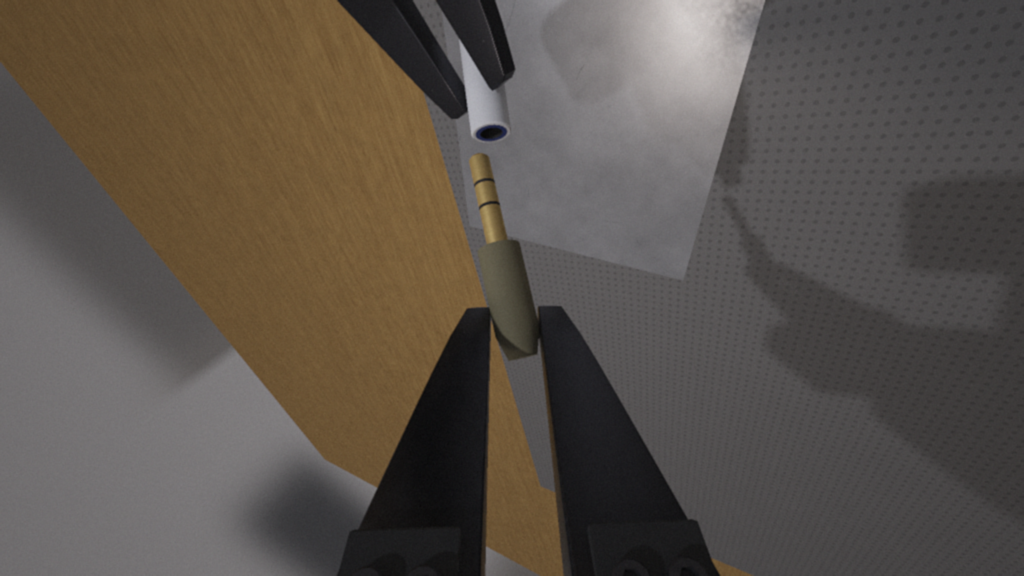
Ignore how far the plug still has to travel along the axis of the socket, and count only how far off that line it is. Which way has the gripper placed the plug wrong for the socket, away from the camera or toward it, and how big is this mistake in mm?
Away from the camera, 4.1 mm.

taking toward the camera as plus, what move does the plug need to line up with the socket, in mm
+4.1 mm

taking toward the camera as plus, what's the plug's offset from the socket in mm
-4.1 mm

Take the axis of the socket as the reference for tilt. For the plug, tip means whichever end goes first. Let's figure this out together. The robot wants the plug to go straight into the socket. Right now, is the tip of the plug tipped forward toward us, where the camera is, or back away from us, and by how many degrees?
Back away from us, 5 degrees.

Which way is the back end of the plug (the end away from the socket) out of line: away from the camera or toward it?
Toward it

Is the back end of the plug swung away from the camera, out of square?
No

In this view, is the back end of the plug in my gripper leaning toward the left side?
No

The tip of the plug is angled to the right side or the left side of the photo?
It is angled to the left side.

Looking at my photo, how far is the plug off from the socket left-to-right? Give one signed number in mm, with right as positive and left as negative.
-4.8 mm
